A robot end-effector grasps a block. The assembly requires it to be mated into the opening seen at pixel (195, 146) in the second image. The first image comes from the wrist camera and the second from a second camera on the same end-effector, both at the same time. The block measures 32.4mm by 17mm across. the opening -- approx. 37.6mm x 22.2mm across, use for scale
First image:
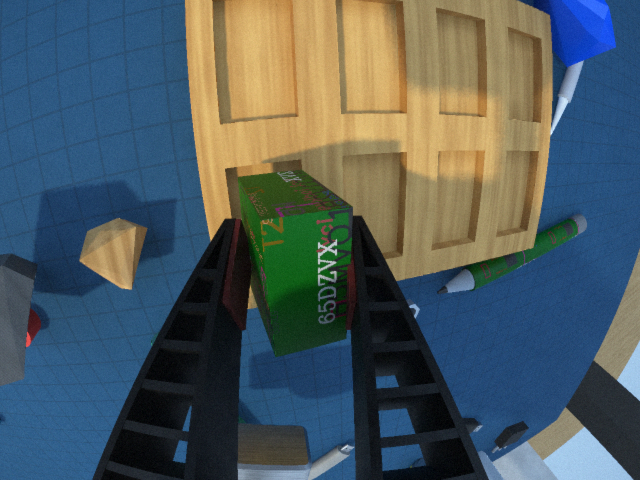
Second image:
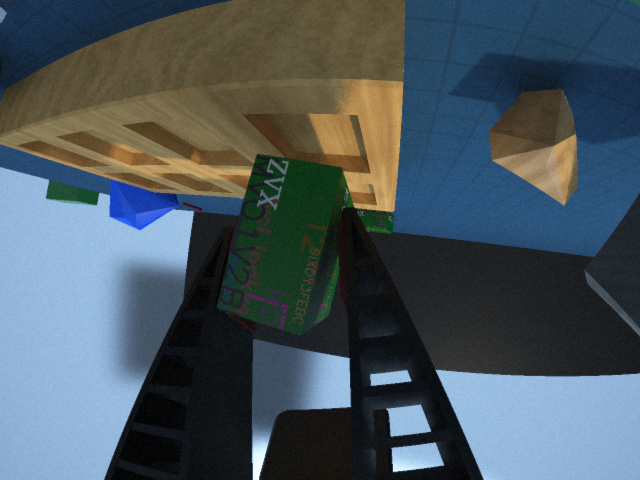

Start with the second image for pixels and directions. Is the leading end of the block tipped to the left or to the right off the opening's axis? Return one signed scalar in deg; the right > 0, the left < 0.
7
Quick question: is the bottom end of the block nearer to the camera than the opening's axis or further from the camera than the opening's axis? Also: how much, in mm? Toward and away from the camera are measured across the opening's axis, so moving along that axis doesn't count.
14.4 mm nearer
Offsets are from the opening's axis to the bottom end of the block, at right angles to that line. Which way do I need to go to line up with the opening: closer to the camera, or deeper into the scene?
Deeper into the scene.
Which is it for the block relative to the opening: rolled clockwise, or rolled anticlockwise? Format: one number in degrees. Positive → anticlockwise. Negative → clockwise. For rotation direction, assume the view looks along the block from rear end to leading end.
-2
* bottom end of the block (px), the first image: (273, 229)
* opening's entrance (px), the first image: (375, 210)
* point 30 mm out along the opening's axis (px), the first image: (424, 246)
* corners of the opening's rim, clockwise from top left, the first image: (342, 155), (407, 151), (402, 256), (344, 266)
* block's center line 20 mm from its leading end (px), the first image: (294, 264)
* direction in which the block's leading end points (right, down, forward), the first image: [-0.36, -0.41, 0.84]
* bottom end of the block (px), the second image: (314, 184)
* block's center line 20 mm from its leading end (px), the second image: (293, 267)
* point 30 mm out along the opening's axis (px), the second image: (177, 255)
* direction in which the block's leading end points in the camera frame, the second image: [0.24, -0.97, 0.08]
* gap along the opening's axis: 8.5 mm
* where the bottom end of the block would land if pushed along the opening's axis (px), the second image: (318, 150)
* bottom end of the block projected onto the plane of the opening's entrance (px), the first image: (270, 219)
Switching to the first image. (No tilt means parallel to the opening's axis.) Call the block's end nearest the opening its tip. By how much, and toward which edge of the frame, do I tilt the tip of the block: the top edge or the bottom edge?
3° toward the bottom edge
